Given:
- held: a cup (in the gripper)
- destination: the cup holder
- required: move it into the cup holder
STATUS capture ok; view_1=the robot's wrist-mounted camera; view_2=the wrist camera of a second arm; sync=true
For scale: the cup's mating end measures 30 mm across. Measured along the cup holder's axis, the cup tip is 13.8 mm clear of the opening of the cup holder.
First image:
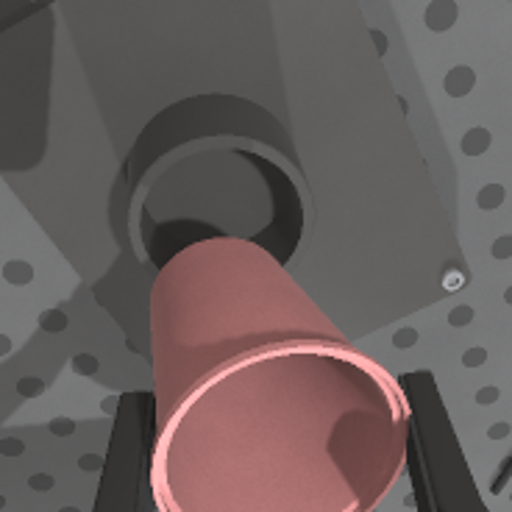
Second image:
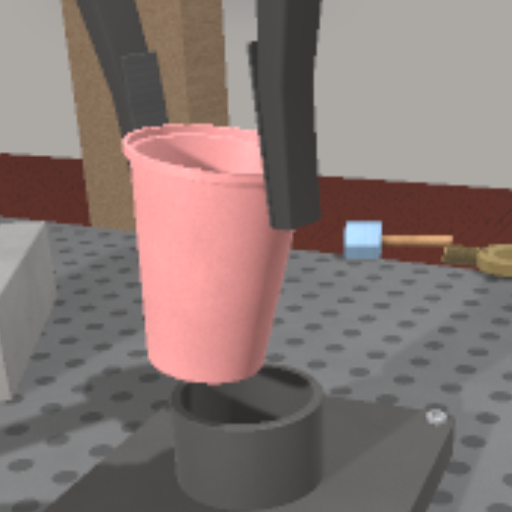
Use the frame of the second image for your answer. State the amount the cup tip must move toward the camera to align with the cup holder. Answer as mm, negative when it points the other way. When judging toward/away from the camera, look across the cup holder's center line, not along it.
-4.6
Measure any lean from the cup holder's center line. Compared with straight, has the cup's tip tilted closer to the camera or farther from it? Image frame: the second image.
Farther from the camera.
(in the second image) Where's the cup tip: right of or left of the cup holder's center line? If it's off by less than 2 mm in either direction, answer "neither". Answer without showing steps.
Left
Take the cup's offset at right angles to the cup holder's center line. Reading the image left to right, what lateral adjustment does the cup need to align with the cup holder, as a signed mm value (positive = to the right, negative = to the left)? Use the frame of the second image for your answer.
+10.1 mm
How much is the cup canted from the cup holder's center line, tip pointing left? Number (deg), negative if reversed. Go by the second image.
8
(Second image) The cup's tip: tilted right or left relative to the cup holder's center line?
Left
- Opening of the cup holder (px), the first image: (222, 224)
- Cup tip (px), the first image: (218, 300)
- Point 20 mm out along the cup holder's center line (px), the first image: (230, 272)
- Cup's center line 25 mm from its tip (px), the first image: (245, 364)
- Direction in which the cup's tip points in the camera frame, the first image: [-0.25, -0.50, 0.83]
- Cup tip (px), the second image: (206, 355)
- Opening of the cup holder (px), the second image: (246, 393)
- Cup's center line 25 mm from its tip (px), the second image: (212, 264)
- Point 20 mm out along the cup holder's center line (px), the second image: (242, 324)
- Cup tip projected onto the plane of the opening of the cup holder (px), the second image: (209, 402)
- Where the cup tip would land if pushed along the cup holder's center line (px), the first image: (214, 266)
